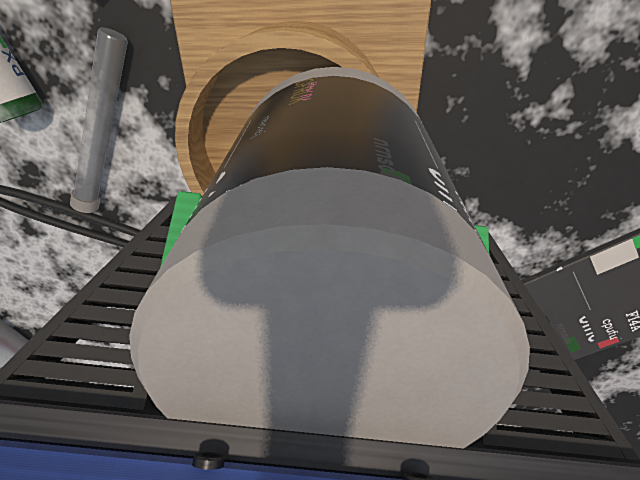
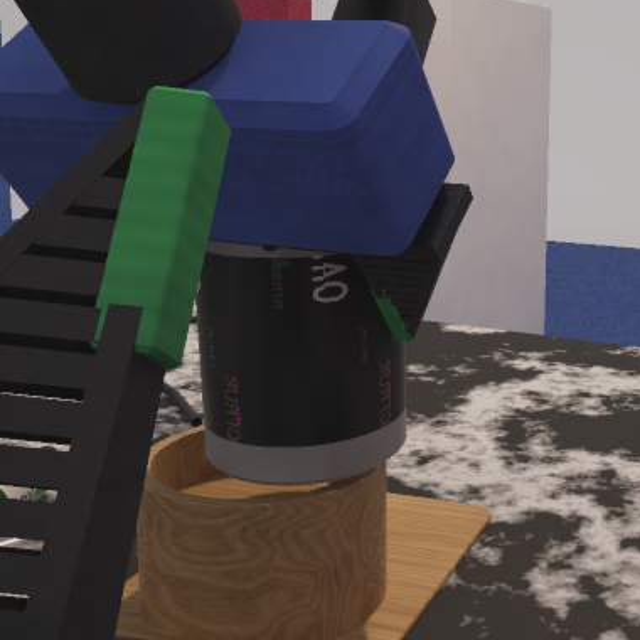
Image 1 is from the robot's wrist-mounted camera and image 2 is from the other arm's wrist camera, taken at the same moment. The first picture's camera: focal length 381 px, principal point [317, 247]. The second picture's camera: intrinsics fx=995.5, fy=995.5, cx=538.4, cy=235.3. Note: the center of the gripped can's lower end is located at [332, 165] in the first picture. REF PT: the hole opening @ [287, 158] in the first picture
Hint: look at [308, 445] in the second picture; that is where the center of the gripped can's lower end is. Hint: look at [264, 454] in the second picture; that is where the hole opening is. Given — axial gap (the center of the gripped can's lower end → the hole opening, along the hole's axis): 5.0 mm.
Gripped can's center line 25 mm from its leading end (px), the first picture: [331, 204]
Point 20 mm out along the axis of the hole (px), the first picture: [280, 183]
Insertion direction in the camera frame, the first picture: [0.04, -0.55, 0.83]
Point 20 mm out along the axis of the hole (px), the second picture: [263, 393]
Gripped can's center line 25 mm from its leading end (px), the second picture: [305, 368]
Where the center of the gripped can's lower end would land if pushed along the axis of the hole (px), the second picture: [309, 460]
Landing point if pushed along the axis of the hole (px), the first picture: [332, 159]
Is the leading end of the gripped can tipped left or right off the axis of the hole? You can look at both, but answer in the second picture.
Right
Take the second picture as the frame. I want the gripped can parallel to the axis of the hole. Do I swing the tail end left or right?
Right
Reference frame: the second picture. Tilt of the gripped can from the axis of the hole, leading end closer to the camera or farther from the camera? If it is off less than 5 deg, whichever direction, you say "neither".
neither
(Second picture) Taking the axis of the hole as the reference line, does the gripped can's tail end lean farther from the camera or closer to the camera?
Closer
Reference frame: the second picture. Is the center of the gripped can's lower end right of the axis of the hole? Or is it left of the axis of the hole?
Right
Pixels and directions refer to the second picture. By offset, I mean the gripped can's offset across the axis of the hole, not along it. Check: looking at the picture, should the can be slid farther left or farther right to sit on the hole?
Farther left
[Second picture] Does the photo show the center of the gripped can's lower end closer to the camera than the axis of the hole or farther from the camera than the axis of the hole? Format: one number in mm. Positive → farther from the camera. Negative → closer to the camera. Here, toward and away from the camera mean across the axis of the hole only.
-8
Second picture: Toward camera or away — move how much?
8 mm away from the camera.
